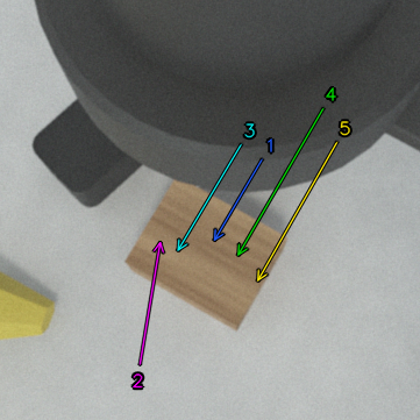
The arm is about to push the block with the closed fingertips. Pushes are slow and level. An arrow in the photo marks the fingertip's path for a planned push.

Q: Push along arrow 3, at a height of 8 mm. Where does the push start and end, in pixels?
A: From (241, 144) to (178, 249)

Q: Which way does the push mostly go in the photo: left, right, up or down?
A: down

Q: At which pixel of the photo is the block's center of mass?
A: (207, 255)

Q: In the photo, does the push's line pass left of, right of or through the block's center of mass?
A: Left of it

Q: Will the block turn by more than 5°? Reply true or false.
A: true
